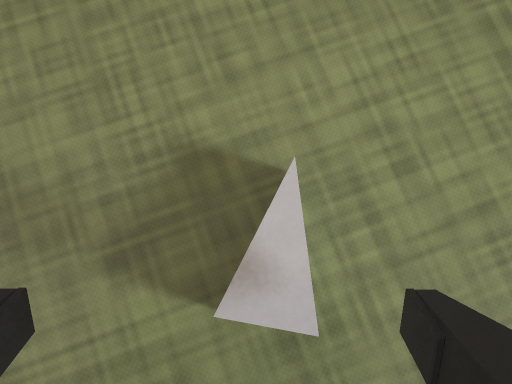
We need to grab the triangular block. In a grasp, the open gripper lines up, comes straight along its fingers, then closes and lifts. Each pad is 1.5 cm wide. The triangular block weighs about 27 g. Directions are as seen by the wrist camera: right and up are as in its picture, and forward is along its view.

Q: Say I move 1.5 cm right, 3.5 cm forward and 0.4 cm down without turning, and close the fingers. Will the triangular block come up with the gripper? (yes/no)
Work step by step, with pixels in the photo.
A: Open fingertips: (120, 293) and (407, 294)
Their height above the table: 1.6 cm
Way in: clear.
The fingers overlap it by 1.5 cm from their tips.
Width at the pads: 3.6 cm
Once gripped, the pads press on it head-on.
Weight: about 27 g
Center of mass: (274, 267)
The pads can hold that.
Answer: yes

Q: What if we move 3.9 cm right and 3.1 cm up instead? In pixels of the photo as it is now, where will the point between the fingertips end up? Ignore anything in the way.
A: (351, 204)

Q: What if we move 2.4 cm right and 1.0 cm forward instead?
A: (297, 300)

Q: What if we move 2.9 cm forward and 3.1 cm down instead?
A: (224, 372)

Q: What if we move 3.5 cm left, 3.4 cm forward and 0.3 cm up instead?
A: (133, 275)

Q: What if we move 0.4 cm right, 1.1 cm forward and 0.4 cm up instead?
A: (233, 286)
